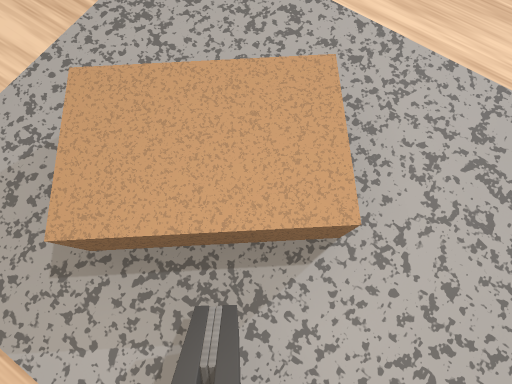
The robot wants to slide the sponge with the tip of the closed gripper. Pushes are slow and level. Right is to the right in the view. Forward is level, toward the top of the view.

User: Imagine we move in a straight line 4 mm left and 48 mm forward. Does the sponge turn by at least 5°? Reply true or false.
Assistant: false
